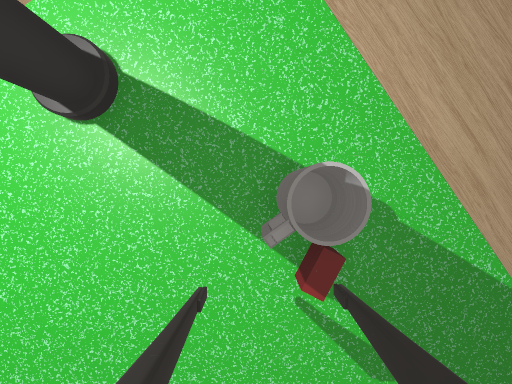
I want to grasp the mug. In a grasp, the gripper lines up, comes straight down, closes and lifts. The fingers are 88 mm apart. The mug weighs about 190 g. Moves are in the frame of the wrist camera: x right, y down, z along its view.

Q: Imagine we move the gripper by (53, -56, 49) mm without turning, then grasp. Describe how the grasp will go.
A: It's held firmly, and lifts cleanly.
